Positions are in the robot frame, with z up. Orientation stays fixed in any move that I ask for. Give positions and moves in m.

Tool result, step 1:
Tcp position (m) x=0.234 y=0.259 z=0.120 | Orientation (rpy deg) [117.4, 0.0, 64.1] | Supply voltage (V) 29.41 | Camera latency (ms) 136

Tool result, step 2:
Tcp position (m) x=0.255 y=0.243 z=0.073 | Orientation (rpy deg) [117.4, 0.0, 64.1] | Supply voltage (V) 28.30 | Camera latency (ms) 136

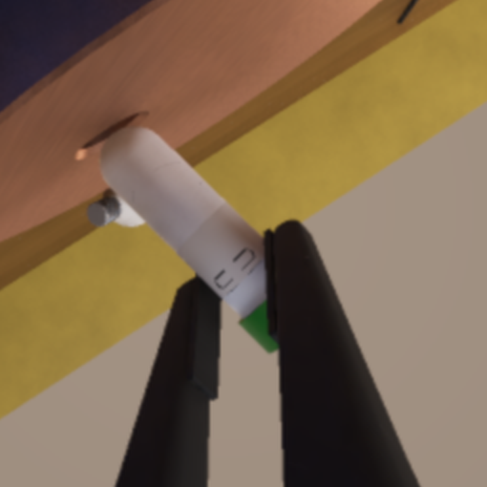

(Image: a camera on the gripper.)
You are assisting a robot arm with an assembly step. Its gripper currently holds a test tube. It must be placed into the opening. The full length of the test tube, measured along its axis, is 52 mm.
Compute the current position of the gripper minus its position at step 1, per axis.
x=0.021 y=-0.016 z=-0.047
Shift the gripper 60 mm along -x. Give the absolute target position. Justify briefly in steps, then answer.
Now at x=0.255 y=0.243 z=0.073
Move by x=-0.060 y=0.000 z=0.000
x: 0.255 - 0.060 = 0.195
y: 0.243 + 0.000 = 0.243
z: 0.073 + 0.000 = 0.073
Answer: x=0.195 y=0.243 z=0.073
